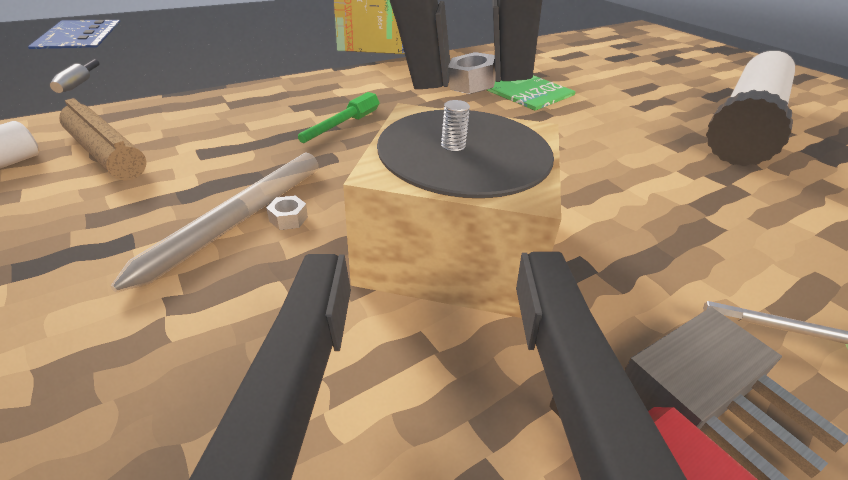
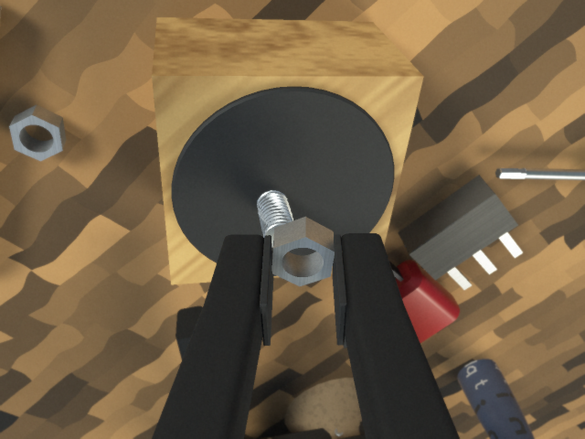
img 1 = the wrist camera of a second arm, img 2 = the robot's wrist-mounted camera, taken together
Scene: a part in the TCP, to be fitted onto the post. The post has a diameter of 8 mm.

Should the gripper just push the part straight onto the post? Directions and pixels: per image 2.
Not yet. Swing the part's back end 11° to the right, pivoting on its leading end. Move the part 4.5 mm to the left and 1.9 mm away from the viewer. Then guide it straight on.

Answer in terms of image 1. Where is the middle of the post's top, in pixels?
[457, 104]

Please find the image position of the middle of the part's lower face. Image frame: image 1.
[473, 84]

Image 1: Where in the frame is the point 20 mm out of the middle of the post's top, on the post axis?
[463, 34]

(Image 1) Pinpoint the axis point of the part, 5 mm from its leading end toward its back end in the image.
[472, 67]

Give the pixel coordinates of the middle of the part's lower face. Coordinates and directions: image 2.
[302, 241]

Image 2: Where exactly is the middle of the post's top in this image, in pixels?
[280, 236]

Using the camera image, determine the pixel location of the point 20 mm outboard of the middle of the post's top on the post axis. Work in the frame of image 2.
[295, 298]

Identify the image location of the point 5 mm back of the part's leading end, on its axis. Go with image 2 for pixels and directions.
[302, 256]

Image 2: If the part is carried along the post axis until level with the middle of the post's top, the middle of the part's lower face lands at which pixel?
[297, 225]

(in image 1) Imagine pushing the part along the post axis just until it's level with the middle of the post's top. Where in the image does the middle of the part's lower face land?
[471, 102]

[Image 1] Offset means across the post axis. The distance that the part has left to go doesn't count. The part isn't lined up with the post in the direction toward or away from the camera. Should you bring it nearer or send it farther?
Nearer

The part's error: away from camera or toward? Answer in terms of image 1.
Away from the camera.
